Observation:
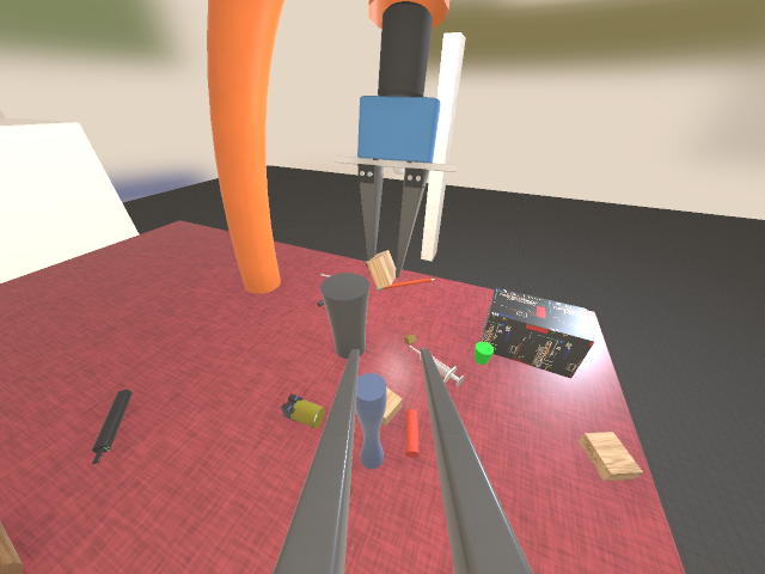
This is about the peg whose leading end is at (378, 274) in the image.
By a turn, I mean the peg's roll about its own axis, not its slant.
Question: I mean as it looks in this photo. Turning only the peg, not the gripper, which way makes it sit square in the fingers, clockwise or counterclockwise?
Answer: clockwise

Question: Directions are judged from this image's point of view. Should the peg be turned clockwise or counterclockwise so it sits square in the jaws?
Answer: clockwise

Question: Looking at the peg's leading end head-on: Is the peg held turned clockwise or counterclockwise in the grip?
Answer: counterclockwise

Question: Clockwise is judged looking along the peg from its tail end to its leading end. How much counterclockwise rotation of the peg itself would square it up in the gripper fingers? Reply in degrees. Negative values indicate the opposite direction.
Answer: 27
